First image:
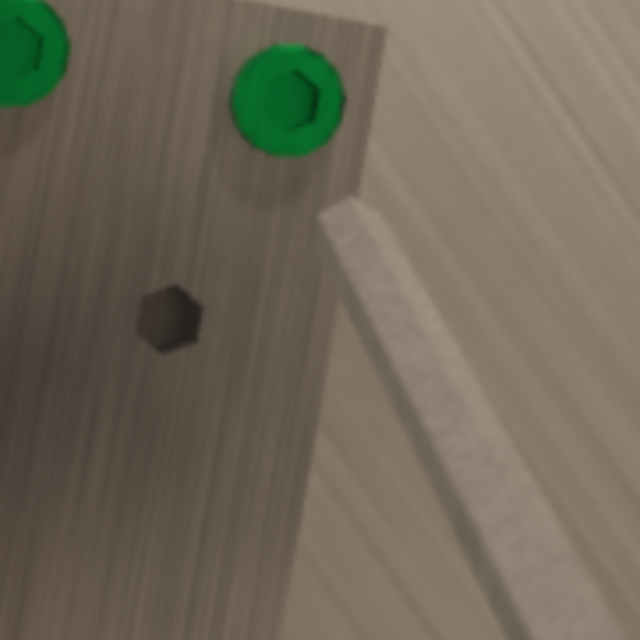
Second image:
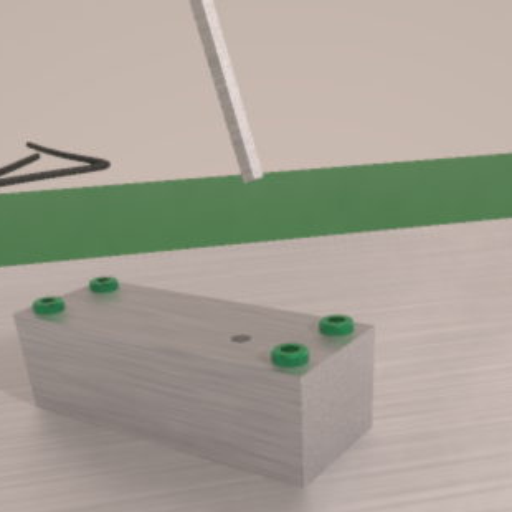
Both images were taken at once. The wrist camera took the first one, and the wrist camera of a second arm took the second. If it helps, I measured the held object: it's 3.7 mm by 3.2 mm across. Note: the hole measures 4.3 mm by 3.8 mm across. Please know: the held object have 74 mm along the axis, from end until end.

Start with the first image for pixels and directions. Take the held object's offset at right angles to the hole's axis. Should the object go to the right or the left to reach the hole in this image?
The left

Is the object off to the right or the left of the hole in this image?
The right

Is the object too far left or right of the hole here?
right

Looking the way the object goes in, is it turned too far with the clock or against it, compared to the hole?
Against it

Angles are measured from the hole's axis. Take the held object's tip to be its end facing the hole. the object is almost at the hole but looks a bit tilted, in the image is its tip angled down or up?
its tip is angled up.

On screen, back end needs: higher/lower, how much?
Higher, 16.7°

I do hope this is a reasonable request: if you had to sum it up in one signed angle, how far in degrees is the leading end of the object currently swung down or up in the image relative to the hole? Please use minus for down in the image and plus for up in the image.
+16.7°

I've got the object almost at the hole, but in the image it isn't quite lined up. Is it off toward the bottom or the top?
top

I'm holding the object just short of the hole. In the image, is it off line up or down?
up

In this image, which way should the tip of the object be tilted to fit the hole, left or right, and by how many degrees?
Left, 2.4 degrees
